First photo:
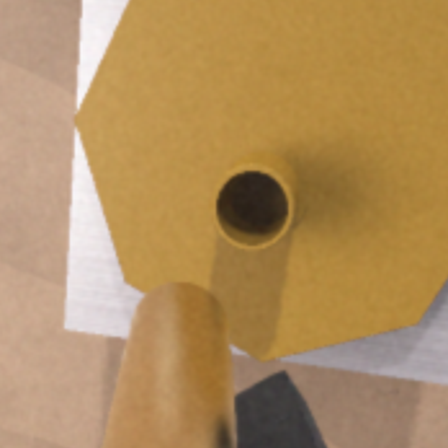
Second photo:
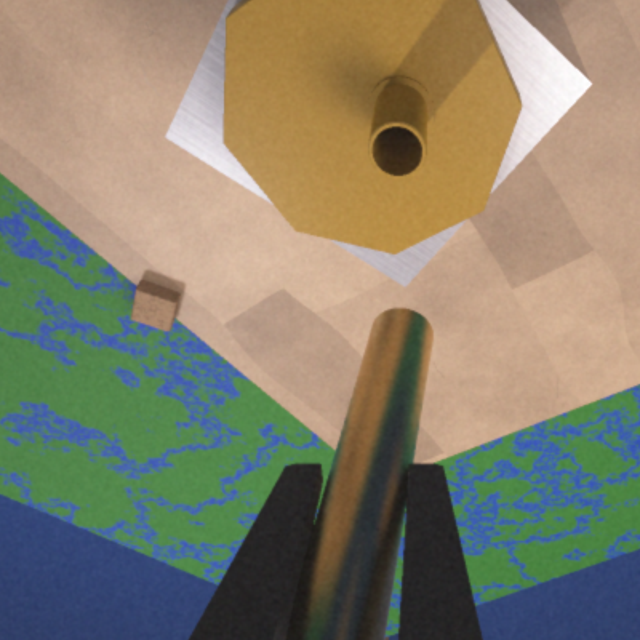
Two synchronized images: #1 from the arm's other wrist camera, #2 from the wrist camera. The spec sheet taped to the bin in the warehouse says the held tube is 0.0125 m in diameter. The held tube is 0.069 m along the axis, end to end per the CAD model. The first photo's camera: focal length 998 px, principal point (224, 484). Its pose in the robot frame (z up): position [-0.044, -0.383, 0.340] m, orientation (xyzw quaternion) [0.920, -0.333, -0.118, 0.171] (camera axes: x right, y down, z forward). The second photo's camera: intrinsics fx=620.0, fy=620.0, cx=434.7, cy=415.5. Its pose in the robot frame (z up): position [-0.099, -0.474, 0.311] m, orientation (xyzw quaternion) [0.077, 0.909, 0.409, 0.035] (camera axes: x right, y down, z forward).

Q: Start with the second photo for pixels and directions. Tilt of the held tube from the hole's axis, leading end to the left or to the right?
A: right
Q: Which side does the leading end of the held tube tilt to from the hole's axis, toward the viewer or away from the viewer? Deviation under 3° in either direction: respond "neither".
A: away
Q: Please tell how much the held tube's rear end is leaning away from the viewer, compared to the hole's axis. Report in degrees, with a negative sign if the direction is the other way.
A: -4
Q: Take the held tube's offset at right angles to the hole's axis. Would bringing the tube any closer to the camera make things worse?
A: Yes
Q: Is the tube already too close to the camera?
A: Yes
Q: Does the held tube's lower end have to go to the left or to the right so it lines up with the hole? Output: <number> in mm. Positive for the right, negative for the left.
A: -4
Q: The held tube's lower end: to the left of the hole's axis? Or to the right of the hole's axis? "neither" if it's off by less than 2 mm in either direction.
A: right
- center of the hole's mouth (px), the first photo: (252, 208)
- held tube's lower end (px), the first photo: (179, 330)
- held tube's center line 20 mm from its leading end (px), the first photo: (176, 381)
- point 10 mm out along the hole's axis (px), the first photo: (248, 216)
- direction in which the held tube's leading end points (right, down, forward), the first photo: [-0.02, -0.42, 0.91]
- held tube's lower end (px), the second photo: (402, 334)
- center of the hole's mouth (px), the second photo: (397, 151)
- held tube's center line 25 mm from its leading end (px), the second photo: (382, 421)
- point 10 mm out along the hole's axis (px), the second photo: (395, 168)
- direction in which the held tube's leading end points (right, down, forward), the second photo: [0.10, -0.69, 0.72]
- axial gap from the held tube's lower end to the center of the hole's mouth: 81 mm
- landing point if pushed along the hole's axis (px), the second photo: (412, 145)
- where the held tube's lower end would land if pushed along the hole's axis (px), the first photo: (237, 228)
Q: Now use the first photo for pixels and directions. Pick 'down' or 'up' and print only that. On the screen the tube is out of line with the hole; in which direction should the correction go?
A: up
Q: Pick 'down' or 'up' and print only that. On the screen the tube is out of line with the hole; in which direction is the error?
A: down
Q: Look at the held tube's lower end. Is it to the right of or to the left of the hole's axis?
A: left
